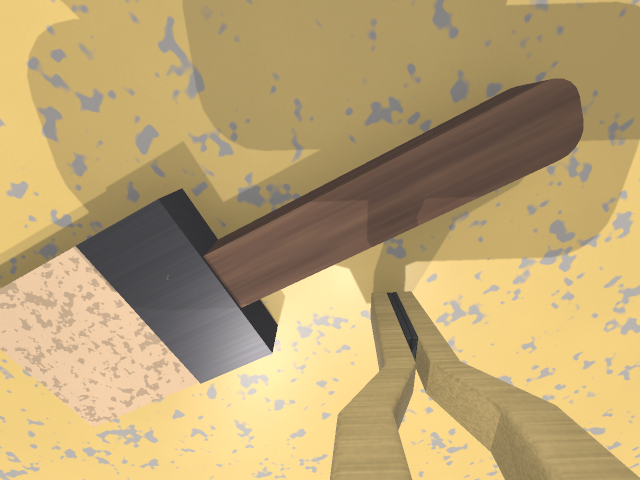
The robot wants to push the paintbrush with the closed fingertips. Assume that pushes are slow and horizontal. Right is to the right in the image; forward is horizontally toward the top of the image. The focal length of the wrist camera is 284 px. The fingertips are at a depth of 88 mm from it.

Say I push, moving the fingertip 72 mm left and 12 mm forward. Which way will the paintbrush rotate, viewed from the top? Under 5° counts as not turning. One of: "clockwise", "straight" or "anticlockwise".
straight
